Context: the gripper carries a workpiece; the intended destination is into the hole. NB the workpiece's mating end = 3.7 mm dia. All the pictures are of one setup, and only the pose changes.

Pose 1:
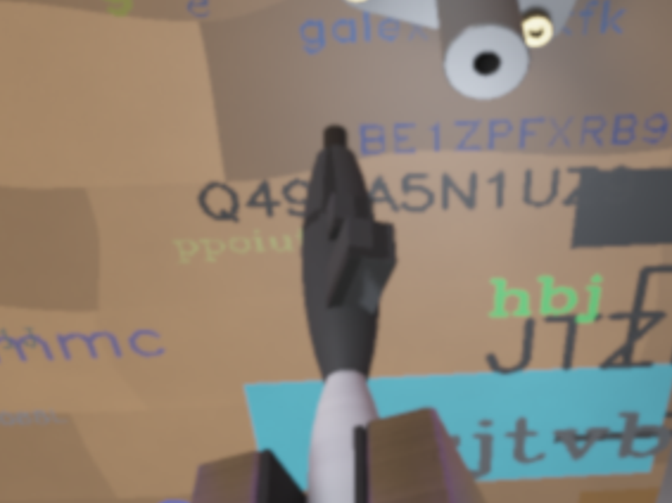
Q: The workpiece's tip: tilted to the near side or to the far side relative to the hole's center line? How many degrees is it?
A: Near side, 10.6°

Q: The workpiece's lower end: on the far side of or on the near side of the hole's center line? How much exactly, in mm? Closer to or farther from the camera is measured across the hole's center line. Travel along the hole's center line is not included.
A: Far side, 2.4 mm

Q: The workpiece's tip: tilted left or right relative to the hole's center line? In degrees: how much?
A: Left, 0.9°

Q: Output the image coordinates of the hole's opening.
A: (486, 63)

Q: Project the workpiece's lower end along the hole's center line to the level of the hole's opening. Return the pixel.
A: (335, 88)

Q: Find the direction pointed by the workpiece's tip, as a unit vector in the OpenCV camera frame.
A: [-0.08, -0.85, 0.51]

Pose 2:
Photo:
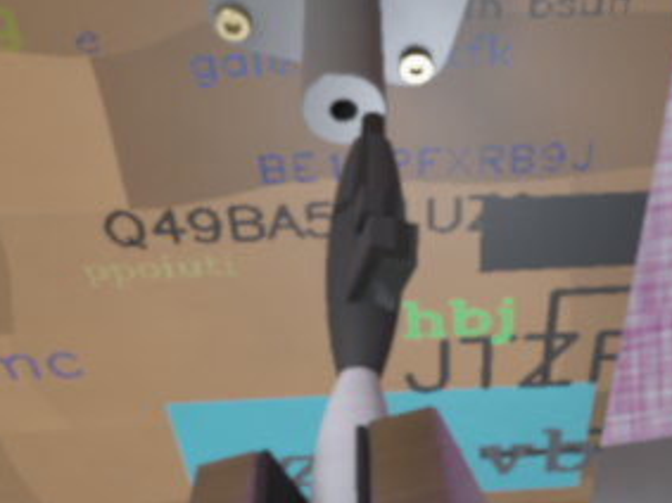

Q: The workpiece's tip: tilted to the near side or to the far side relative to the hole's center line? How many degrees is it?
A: Near side, 12.8°

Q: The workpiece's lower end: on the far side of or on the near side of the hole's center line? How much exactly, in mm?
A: Near side, 5.8 mm

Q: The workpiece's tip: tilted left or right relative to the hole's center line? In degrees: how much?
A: Right, 3.9°

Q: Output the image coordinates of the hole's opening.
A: (343, 110)

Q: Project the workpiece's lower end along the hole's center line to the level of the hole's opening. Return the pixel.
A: (372, 78)

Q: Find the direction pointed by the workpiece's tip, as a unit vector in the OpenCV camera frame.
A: [0.01, -0.88, 0.48]

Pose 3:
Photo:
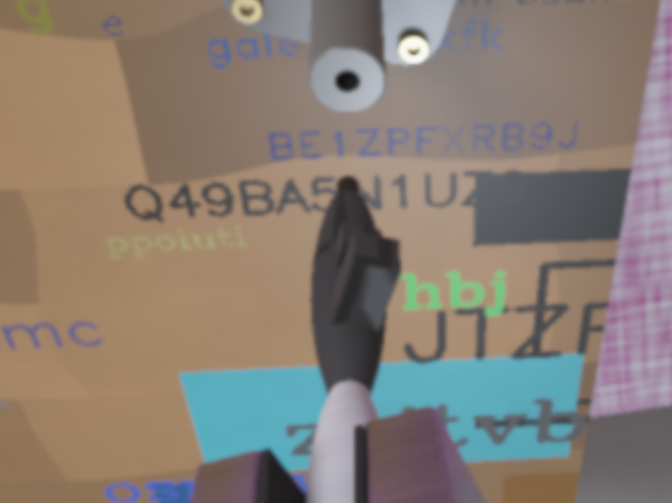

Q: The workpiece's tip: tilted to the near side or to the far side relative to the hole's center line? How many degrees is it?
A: 0.0°

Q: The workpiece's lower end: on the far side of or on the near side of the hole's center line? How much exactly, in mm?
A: 0.0 mm

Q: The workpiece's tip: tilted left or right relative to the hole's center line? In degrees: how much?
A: 0.0°

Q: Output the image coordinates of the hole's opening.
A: (347, 81)

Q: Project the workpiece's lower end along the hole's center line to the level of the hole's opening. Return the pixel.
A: (347, 81)

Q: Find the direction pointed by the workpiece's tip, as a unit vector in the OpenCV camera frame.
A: [-0.06, -0.75, 0.66]

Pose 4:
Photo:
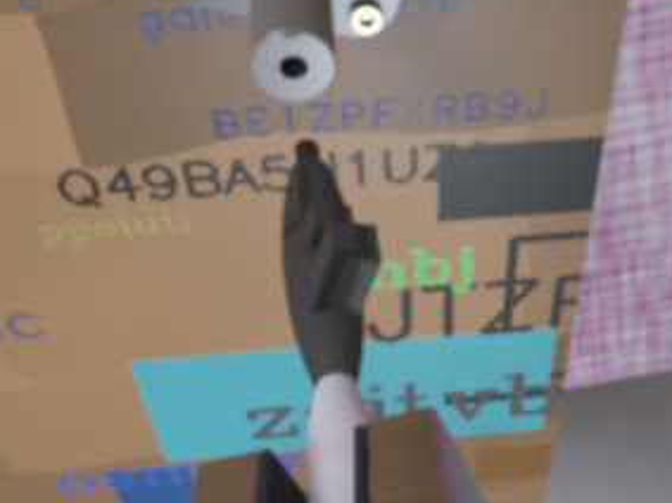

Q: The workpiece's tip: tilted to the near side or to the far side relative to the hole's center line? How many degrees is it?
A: Near side, 4.1°

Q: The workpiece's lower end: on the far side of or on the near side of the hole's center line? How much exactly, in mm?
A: Far side, 3.5 mm

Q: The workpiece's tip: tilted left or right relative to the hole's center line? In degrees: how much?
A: Left, 3.3°

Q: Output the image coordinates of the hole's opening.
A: (293, 67)

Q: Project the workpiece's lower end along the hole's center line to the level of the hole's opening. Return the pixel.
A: (303, 86)

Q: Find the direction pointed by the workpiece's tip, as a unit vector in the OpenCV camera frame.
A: [-0.16, -0.82, 0.54]

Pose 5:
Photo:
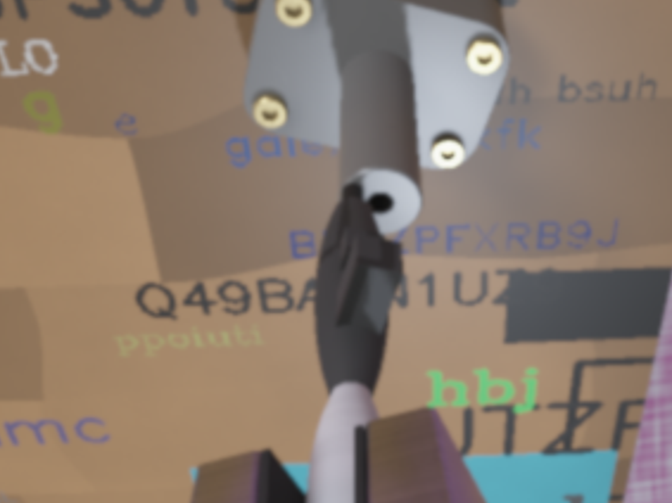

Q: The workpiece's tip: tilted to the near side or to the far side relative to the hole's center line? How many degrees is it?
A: Near side, 0.2°

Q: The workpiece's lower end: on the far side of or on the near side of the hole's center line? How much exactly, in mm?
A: Near side, 2.6 mm

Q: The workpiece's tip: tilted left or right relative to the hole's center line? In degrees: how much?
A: Right, 0.1°

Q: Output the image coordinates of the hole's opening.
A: (380, 203)

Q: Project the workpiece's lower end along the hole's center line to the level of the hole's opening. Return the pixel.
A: (353, 190)

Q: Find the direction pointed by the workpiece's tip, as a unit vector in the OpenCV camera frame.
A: [-0.05, -0.73, 0.68]

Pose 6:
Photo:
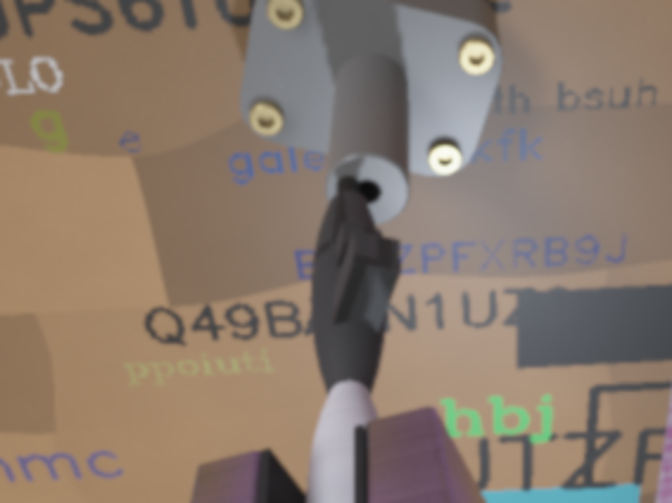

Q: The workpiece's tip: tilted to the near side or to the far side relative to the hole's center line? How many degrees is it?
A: Near side, 6.4°

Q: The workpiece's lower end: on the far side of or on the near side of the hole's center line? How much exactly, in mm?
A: Near side, 1.8 mm

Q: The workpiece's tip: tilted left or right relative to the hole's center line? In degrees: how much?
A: Left, 2.7°

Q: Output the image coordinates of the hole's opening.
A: (367, 191)

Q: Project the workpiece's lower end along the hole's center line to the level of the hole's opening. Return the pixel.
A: (348, 180)

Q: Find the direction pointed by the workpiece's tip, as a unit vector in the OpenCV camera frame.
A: [-0.06, -0.75, 0.66]

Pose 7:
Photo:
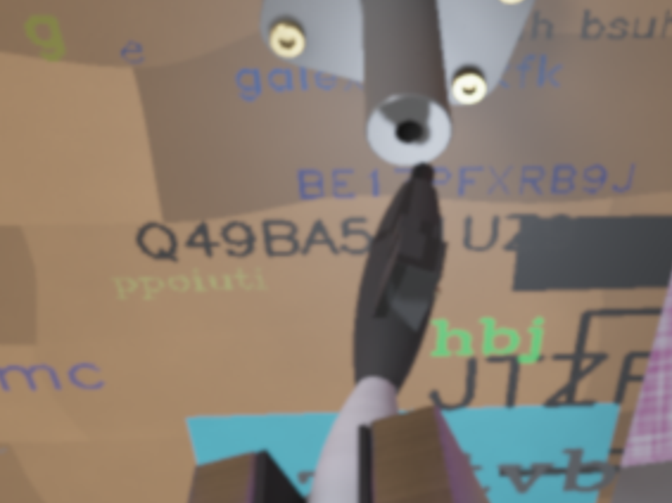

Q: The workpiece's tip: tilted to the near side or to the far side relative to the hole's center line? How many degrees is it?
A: Near side, 2.1°

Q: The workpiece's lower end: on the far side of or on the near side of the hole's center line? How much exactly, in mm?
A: Far side, 4.1 mm

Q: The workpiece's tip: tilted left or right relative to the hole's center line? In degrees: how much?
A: Right, 11.4°

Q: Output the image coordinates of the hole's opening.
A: (409, 132)

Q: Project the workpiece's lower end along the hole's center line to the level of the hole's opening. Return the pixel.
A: (422, 152)

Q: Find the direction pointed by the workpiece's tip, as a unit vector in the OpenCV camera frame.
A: [0.13, -0.77, 0.62]

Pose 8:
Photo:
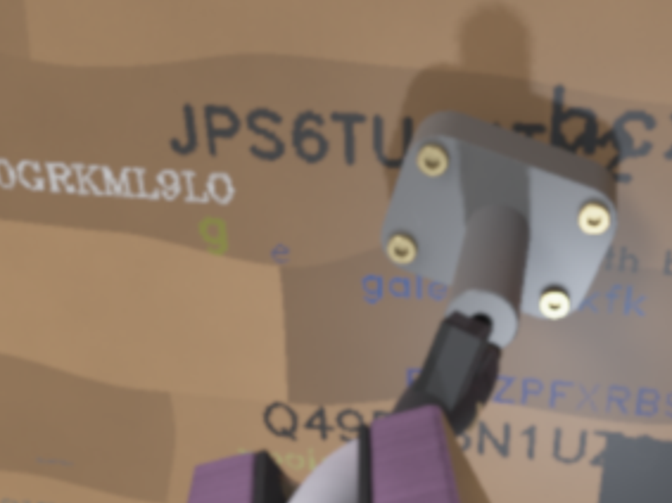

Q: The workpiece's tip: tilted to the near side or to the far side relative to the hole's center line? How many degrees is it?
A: Far side, 14.0°

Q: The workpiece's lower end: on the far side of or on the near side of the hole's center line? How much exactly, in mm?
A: Near side, 2.2 mm

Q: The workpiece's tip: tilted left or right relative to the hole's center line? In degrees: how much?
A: Right, 13.6°

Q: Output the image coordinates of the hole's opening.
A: (480, 323)

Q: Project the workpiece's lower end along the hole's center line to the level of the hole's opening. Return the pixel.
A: (498, 315)

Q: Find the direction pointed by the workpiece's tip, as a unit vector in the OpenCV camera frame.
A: [0.33, -0.29, 0.90]
